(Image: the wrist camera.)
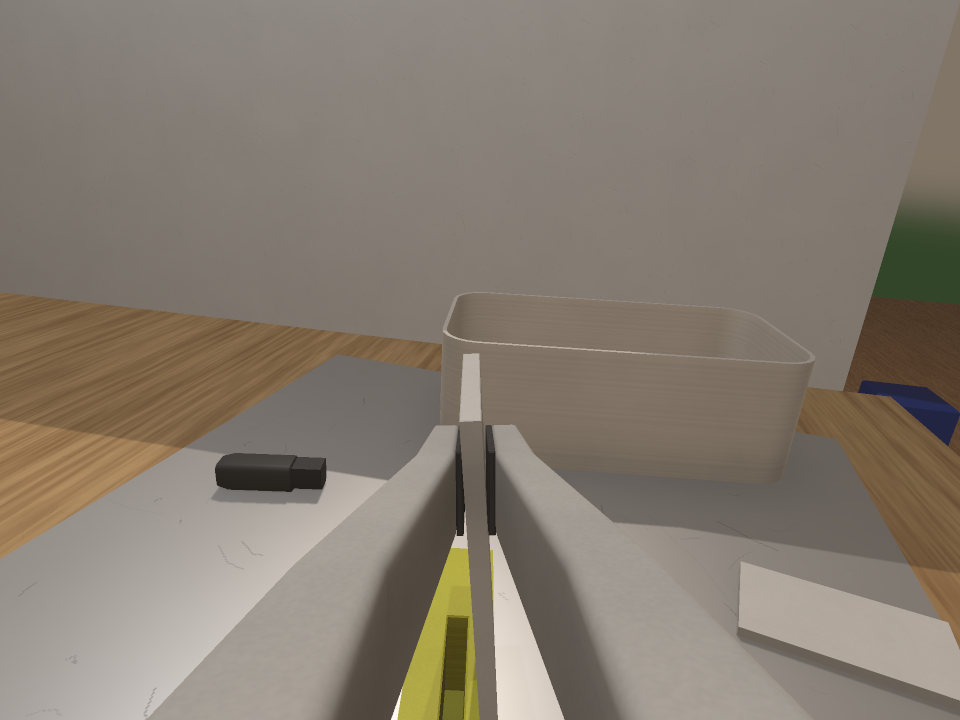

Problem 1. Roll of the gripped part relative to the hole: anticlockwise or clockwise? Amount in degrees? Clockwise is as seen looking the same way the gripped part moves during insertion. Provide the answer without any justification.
1° anticlockwise

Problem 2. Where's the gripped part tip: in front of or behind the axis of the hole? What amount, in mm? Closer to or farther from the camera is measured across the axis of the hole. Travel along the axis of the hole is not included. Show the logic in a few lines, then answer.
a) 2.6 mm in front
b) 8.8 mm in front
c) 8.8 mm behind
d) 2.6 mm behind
Tip at (486, 651), hole at (453, 679)
Gap along the axis ≈ 8.7 mm
Pushed straight in, it lands at (485, 673)
Its miss has a component of 7.6 px away from the viewer
Scale that way ≈ 2.98 px/mm
Offset = 7.6 / 2.98 = 2.6 mm
=> d

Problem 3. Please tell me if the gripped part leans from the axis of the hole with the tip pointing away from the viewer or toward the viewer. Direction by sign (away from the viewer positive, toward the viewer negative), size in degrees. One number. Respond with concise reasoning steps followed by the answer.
If it were straight, the gripped part would be seen about 42° from end-on
It's seen about 45° from end-on
Its back end leans 45 - 42 = 3° away from the viewer, so its tip points toward the viewer
=> -3
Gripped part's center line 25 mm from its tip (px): (482, 579)
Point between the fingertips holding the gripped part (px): (475, 460)
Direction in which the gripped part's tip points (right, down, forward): [0.05, 0.95, 0.32]
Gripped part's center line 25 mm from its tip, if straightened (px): (492, 582)
